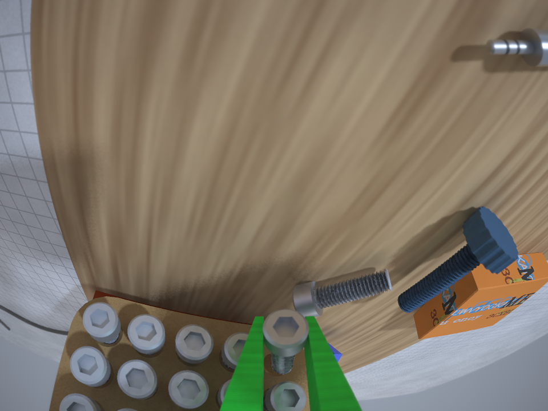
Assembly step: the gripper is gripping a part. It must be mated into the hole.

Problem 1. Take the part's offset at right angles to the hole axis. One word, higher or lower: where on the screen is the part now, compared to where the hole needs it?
lower
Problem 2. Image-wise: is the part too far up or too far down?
Too far down
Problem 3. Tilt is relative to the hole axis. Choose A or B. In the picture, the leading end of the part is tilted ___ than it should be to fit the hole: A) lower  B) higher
A
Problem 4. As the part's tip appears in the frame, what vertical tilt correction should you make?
Tip tilted up
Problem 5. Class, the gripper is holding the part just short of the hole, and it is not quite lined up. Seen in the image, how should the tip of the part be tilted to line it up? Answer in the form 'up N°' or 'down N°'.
up 6°
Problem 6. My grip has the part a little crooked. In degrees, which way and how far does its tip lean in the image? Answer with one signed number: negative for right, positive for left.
-17°
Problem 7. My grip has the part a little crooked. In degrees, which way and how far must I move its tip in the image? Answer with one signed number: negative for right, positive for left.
17°
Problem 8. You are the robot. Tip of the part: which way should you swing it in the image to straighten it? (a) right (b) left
b
